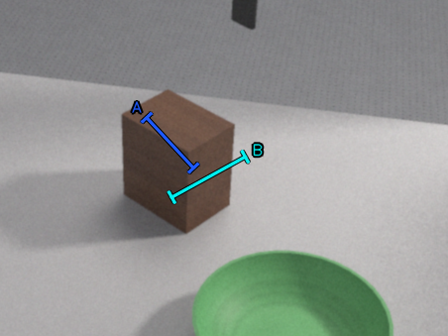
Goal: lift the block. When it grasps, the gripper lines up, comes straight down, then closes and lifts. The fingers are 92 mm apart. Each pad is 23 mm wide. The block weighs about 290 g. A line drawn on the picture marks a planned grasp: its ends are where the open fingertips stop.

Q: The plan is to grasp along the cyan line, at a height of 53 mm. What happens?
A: It's held firmly, and lifts cleanly.
